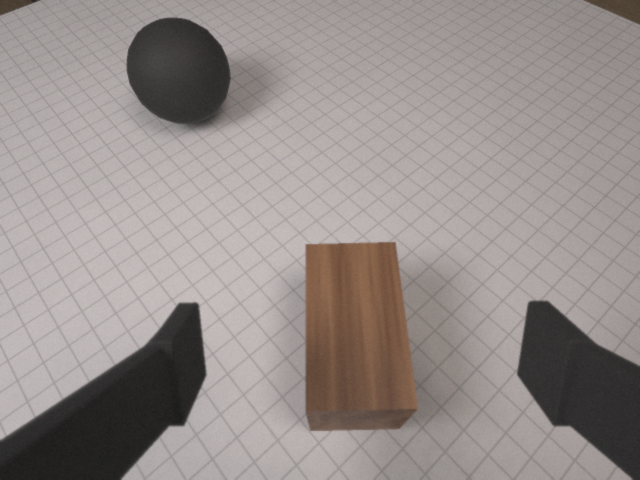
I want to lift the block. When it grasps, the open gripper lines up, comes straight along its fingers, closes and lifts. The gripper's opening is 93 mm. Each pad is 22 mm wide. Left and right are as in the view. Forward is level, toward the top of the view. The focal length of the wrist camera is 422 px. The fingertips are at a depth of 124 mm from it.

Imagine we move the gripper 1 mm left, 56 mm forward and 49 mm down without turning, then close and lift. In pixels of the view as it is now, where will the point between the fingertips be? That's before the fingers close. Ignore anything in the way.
[345, 257]

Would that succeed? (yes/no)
yes

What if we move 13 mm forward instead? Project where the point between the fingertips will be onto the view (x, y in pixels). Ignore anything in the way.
[359, 298]

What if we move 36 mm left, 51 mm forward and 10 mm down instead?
[256, 217]
